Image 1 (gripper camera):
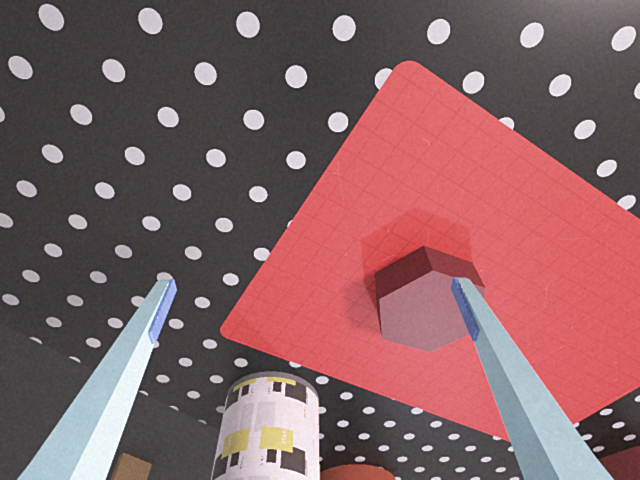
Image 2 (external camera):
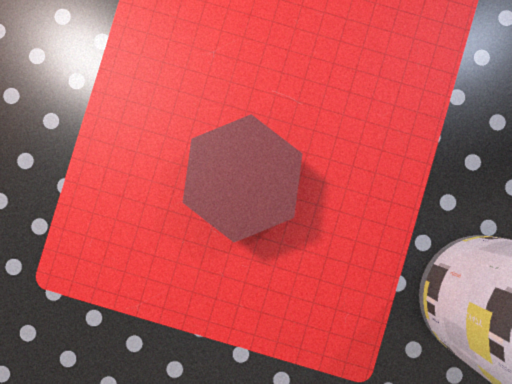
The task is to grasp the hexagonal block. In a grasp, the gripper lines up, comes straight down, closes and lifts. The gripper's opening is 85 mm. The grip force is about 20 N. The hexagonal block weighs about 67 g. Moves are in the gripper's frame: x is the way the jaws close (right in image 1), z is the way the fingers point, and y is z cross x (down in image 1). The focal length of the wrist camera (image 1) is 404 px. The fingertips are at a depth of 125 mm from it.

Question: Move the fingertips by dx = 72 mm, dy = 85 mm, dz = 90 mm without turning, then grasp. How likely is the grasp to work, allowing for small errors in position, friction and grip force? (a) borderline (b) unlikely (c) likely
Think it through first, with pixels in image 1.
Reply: Open fingertips: [361, 289] and [500, 288]
Their height above the table: 10 mm
Way in: clear.
The fingers overlap it by 13 mm from their tips.
Width at the pads: 61 mm
Once gripped, the pads press on it about 5° from head-on.
Weight: about 67 g
Center of mass: [426, 301], 9 mm horizontally from the middle of where it's gripped
The pads can hold that.
Answer: c
